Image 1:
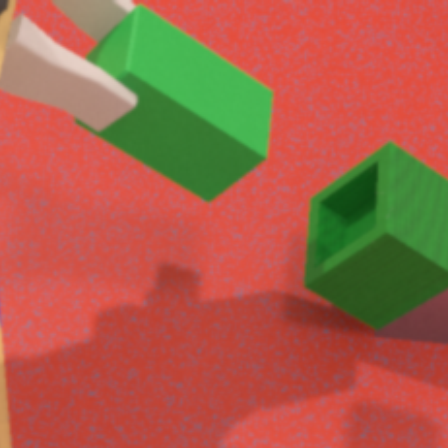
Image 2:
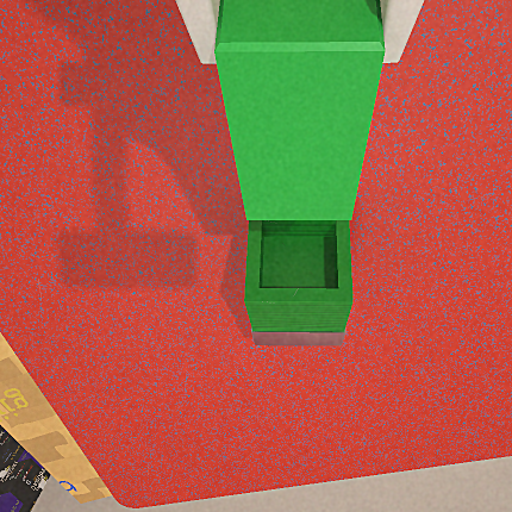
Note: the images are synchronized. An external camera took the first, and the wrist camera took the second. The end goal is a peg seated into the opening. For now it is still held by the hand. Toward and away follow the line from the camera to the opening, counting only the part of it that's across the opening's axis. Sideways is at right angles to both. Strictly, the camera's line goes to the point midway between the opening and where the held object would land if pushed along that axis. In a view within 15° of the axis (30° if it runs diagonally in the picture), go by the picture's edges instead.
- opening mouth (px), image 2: [298, 253]
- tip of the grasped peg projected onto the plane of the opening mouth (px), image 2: [298, 253]
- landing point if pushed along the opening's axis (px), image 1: [346, 214]
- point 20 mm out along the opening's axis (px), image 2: [298, 230]
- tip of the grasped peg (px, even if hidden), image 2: [299, 179]
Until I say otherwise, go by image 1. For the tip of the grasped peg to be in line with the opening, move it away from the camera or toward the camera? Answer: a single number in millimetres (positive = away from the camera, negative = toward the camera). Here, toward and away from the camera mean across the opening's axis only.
0.0
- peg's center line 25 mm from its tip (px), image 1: [192, 117]
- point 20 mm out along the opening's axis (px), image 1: [309, 191]
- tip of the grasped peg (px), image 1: [242, 149]
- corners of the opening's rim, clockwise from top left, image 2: [261, 220], [336, 220], [338, 288], [259, 288]
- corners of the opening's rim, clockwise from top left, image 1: [319, 202], [378, 159], [375, 227], [314, 268]
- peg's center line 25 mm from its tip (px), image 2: [299, 127]
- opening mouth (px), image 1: [346, 214]
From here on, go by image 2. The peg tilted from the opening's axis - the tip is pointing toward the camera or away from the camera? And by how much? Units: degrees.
0 degrees
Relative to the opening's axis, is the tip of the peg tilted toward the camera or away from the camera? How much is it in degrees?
0 degrees
